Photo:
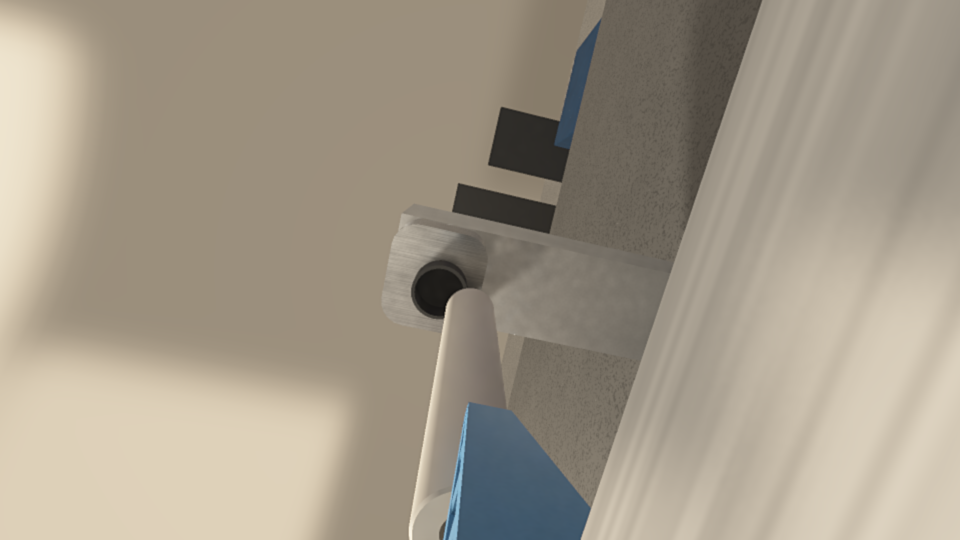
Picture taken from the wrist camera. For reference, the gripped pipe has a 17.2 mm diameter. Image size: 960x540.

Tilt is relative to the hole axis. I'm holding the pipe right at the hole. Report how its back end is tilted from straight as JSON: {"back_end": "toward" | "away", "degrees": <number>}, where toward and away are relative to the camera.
{"back_end": "away", "degrees": 1.8}

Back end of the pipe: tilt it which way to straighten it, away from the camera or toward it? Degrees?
Toward the camera, 1.8°

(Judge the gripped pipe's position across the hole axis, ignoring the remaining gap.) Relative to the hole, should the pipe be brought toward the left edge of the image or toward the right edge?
It should be brought toward the left edge.

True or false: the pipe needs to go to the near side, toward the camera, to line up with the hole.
True
